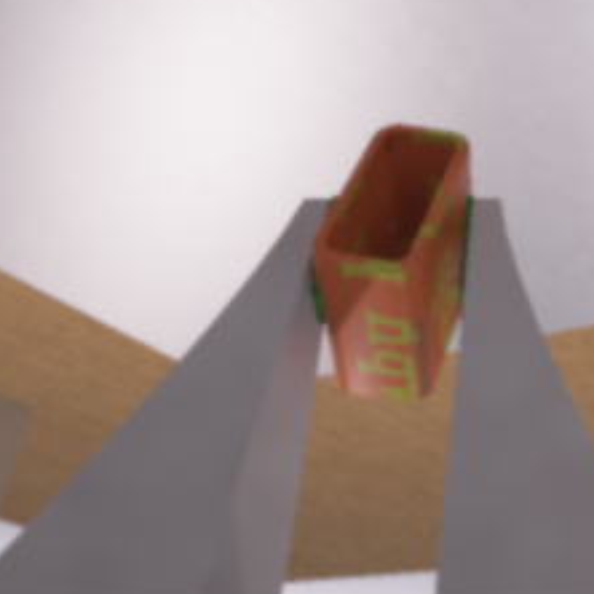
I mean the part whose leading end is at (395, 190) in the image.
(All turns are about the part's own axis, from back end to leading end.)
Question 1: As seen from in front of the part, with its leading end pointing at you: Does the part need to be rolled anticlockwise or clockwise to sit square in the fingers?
Anticlockwise
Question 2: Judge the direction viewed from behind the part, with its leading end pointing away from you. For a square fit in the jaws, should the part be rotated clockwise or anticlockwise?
Clockwise
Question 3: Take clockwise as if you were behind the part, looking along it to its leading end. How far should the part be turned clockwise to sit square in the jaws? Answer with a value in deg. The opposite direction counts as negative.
13
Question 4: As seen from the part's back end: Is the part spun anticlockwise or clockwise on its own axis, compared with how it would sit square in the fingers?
Anticlockwise
